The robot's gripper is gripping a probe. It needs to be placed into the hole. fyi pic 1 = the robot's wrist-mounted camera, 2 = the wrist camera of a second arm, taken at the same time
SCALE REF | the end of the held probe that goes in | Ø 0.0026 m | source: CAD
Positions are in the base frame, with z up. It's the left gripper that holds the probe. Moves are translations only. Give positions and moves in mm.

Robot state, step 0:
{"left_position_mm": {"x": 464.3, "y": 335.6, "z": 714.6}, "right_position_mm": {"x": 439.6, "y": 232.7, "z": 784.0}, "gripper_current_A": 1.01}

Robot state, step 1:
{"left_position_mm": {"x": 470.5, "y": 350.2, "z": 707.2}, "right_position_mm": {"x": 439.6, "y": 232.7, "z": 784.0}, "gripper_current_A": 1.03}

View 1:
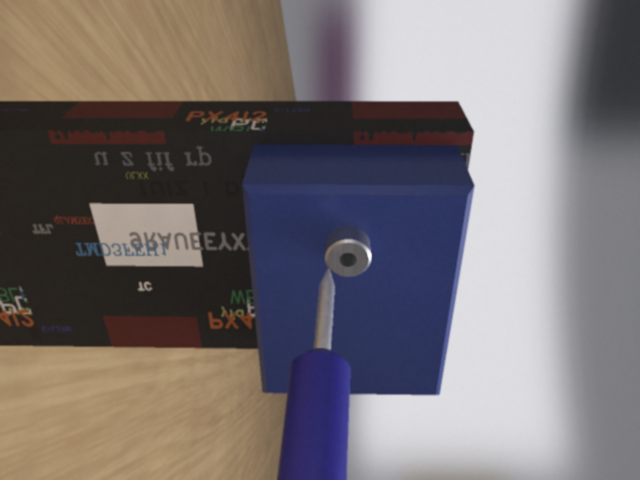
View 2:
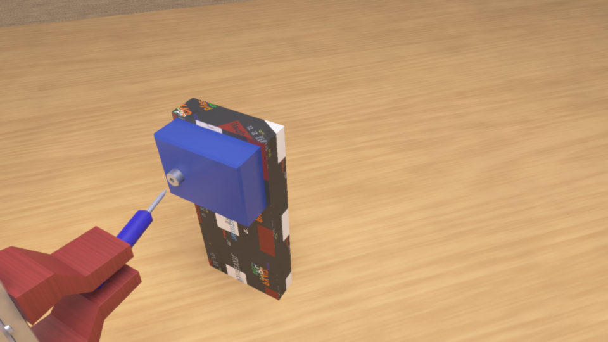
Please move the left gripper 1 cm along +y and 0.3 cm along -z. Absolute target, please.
{"x": 470.5, "y": 360.2, "z": 704.2}
